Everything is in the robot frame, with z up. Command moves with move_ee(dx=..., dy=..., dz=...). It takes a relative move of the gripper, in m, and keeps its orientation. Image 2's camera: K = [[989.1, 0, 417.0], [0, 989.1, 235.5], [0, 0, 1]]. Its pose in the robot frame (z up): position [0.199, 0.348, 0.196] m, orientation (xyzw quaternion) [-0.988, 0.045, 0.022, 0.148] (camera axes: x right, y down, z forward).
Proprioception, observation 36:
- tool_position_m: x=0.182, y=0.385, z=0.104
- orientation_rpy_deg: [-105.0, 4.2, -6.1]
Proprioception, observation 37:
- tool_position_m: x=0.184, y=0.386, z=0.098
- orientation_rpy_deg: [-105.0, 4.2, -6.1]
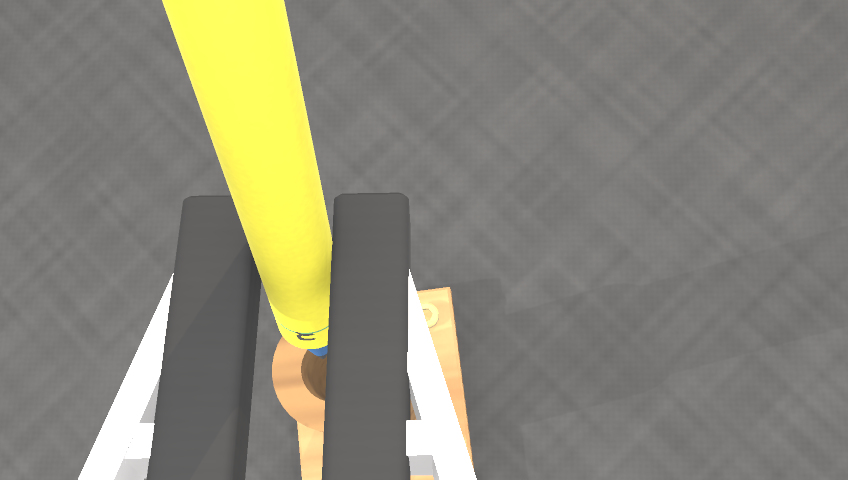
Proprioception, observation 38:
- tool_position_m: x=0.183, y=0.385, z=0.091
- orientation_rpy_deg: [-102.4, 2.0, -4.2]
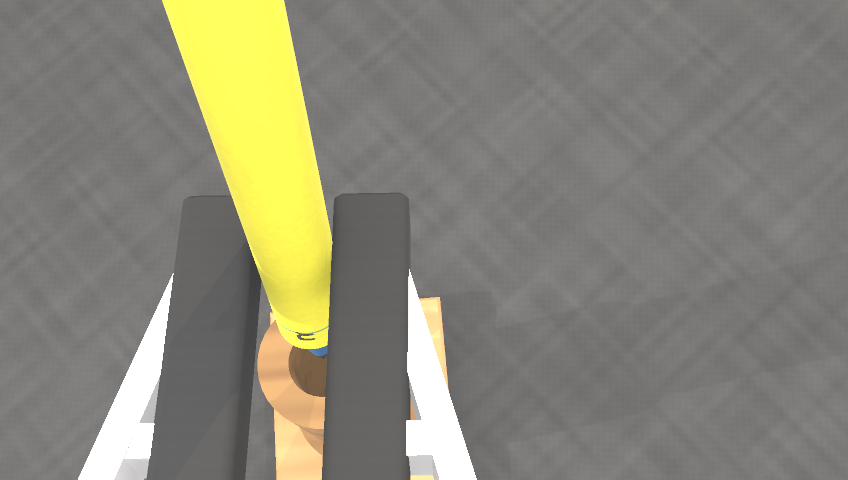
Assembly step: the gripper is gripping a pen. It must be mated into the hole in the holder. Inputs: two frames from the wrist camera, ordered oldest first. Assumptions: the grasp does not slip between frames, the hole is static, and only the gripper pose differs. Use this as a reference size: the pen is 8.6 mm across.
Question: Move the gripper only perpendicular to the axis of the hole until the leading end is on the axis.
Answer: move_ee(dx=0.000, dy=-0.001, dz=0.000)
